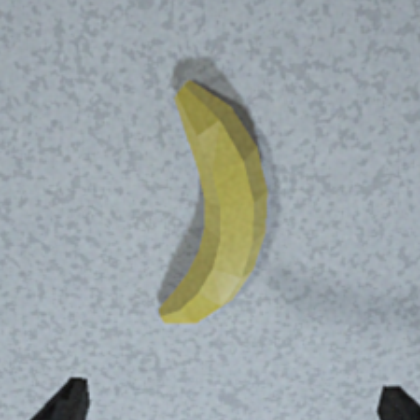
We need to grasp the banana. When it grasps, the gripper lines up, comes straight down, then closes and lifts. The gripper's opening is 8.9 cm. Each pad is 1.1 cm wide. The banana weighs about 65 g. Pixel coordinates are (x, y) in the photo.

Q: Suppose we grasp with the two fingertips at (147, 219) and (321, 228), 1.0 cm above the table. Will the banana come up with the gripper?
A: Yes.
